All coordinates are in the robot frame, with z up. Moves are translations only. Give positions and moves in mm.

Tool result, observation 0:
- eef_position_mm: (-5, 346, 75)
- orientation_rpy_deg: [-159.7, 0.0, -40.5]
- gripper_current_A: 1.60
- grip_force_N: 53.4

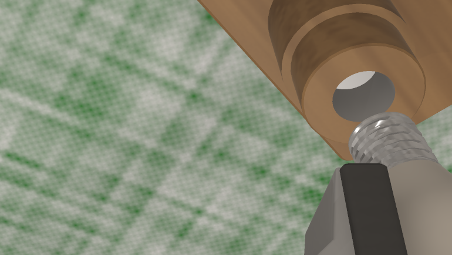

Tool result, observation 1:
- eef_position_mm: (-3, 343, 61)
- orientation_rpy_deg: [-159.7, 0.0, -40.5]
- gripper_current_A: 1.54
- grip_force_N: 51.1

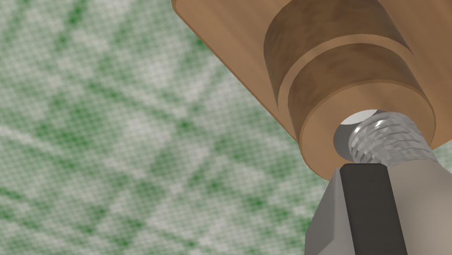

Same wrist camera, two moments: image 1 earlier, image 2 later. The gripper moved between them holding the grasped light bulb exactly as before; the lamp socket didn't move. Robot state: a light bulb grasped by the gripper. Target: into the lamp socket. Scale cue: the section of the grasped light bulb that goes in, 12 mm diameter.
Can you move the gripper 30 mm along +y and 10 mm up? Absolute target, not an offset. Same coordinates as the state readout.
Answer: (-3, 373, 71)
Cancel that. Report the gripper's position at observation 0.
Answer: (-5, 346, 75)
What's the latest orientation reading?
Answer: [-159.7, 0.0, -40.5]
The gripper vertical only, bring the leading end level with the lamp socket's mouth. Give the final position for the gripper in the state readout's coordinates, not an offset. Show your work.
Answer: Now at (-3, 343, 61)
Move by (0, 0, -7)
x: -3 + 0 = -3
y: 343 + 0 = 343
z: 61 - 7 = 54
Answer: (-3, 343, 54)
